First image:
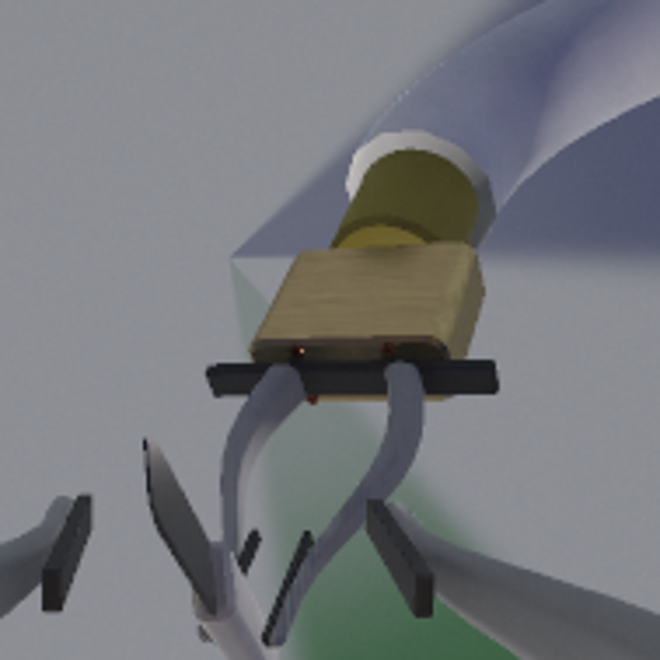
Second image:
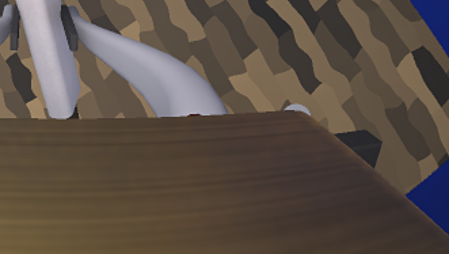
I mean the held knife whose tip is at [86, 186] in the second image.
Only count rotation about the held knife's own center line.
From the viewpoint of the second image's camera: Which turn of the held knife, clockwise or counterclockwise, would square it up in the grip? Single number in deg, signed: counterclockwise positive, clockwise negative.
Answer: 17

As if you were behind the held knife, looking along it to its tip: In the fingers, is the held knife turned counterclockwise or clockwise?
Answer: clockwise

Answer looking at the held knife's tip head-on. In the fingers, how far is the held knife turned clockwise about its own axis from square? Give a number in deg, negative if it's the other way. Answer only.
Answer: -17

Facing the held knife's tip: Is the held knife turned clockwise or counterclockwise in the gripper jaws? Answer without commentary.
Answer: counterclockwise
